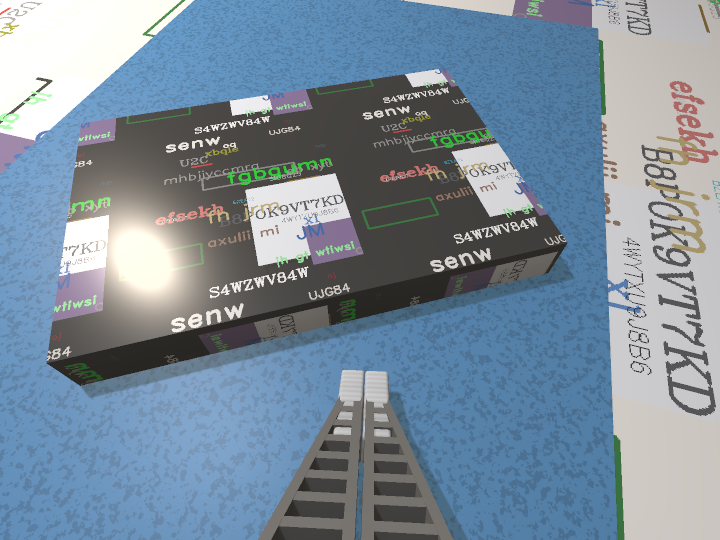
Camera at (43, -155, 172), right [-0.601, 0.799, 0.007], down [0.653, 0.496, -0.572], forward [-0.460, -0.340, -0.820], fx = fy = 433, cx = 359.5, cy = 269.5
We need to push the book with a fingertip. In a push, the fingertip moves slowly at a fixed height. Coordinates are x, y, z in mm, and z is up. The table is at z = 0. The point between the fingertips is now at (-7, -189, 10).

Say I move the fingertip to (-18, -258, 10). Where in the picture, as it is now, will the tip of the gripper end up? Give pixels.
(257, 274)

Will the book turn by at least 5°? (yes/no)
yes

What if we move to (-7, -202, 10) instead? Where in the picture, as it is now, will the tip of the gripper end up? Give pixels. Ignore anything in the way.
(338, 363)

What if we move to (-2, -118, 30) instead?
(554, 516)

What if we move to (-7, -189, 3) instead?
(364, 388)

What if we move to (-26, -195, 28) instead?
(385, 315)
